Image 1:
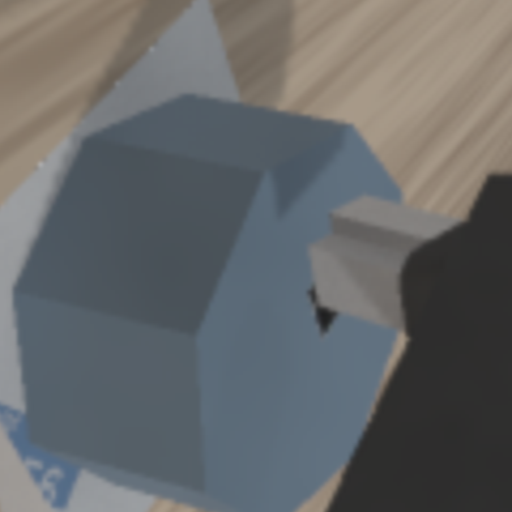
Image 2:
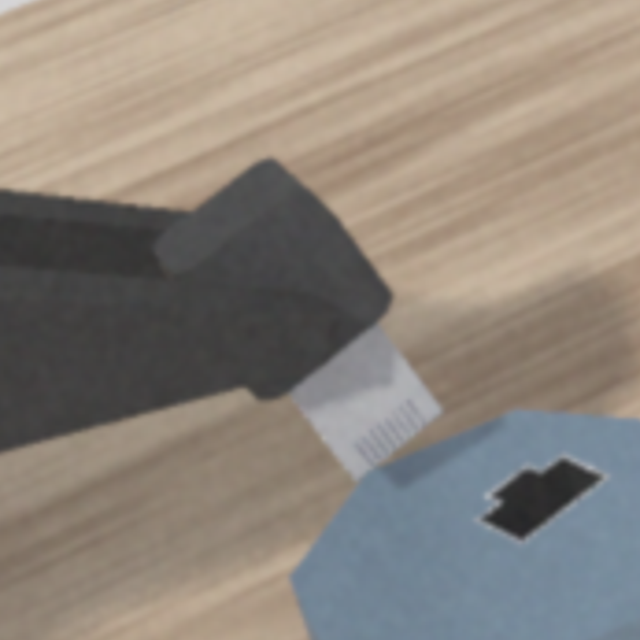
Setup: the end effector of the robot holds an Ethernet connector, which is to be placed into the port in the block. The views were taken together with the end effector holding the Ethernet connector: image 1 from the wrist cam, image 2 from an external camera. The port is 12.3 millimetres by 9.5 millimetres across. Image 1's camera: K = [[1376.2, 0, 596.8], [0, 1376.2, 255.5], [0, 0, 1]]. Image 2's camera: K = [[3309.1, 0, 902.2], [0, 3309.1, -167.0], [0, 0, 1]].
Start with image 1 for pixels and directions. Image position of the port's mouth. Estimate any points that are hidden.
(341,277)
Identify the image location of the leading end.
(353,252)
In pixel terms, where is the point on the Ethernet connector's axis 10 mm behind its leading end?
(425,272)
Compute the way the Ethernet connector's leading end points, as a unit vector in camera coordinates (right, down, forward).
[-0.81, -0.20, 0.55]
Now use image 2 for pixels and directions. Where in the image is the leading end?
(390,436)
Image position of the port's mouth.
(543,498)
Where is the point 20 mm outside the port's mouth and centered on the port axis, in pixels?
(499,347)
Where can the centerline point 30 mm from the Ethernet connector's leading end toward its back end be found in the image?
(239,234)
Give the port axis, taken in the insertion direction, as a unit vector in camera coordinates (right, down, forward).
[0.18, 0.88, 0.44]
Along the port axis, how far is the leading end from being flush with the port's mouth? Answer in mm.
8.5 mm
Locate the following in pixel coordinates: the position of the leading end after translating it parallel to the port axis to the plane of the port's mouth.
(410,498)
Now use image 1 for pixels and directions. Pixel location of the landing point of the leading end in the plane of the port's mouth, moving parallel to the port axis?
(281,236)
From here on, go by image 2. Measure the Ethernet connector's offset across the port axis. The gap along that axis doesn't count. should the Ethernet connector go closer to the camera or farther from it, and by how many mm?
closer to the camera, 7.8 mm
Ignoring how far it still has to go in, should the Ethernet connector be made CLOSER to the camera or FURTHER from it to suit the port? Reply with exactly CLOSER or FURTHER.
CLOSER
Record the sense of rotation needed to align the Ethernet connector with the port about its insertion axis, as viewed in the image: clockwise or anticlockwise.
anticlockwise
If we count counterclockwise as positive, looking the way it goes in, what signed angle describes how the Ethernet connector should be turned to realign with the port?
17°
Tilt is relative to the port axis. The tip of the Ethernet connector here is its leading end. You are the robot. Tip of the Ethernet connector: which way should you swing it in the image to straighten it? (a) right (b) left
b
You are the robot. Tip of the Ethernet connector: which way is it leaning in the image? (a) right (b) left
a
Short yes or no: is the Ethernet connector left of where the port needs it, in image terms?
Yes
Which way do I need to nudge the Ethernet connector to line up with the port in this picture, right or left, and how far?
Right, 13.6 mm
